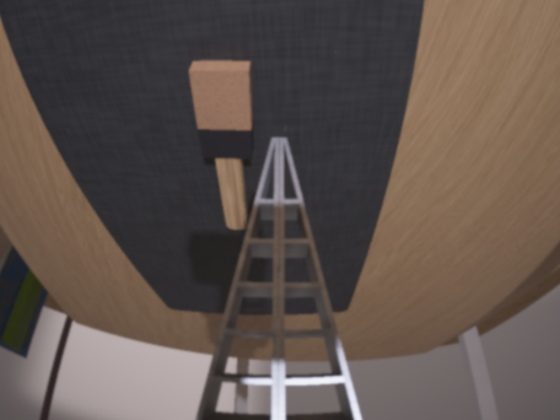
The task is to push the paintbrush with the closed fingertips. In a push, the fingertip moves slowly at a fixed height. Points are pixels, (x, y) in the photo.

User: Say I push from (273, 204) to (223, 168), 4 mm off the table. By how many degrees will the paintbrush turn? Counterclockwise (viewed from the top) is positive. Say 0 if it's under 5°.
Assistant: -15

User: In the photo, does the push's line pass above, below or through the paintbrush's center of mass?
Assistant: Below it

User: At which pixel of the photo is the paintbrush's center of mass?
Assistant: (228, 151)

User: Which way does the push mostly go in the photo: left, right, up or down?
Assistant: left
